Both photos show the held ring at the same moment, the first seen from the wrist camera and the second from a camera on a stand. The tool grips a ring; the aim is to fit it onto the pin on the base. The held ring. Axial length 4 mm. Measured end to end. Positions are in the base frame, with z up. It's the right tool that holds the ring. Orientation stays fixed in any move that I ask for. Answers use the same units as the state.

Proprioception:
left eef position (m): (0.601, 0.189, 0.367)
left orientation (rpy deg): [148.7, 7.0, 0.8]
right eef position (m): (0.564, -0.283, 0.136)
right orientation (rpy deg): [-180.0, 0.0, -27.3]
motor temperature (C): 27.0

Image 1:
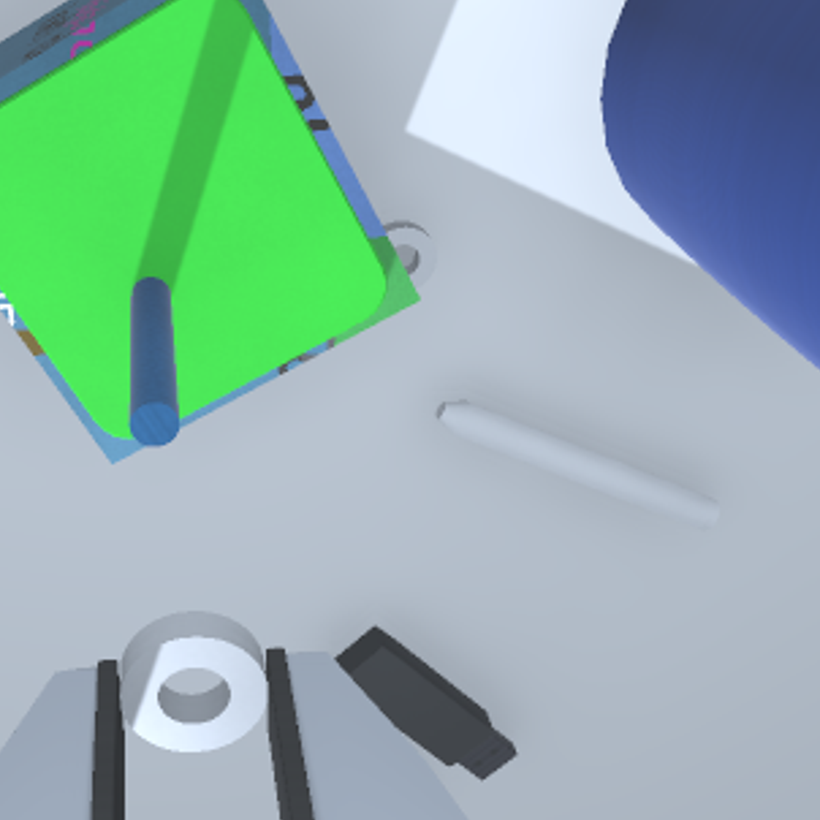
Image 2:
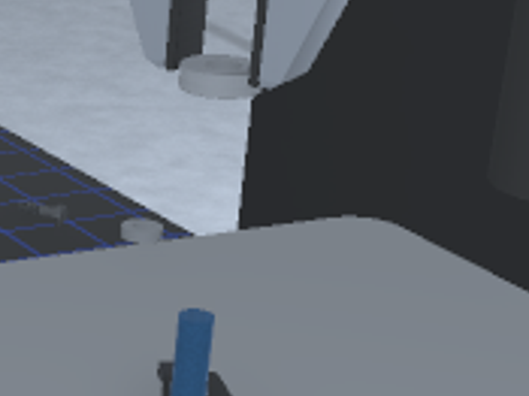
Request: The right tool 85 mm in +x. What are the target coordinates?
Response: (0.649, -0.283, 0.136)
